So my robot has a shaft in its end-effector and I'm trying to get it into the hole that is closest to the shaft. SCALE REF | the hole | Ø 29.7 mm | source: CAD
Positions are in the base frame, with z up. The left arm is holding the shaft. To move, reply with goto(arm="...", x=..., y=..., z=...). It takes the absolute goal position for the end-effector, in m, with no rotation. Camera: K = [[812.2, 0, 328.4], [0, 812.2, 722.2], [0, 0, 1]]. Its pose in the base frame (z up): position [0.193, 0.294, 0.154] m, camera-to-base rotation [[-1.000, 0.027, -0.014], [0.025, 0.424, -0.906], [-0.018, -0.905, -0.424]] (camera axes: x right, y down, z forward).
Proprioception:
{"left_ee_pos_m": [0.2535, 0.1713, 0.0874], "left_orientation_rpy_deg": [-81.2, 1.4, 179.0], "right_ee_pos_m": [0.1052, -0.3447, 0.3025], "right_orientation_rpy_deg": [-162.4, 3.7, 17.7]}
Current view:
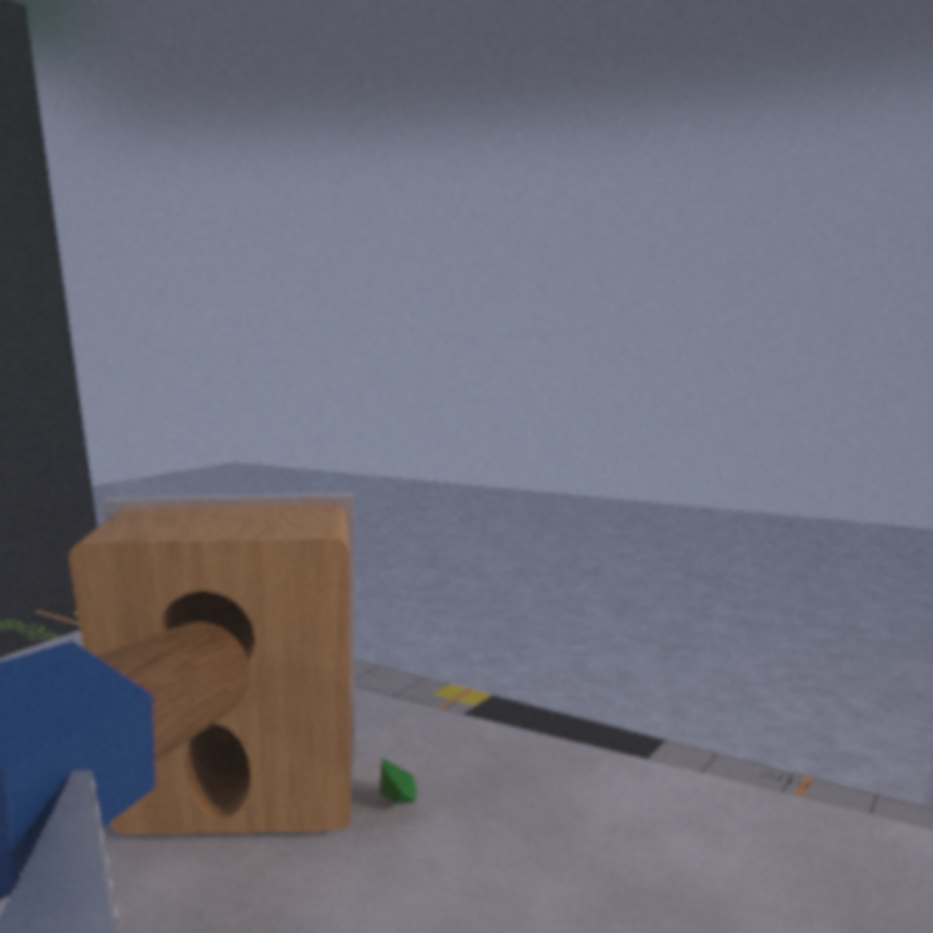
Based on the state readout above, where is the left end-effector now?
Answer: [0.2535, 0.1713, 0.0874]
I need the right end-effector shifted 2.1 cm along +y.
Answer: goto(arm="right", x=0.1052, y=-0.3237, z=0.3025)
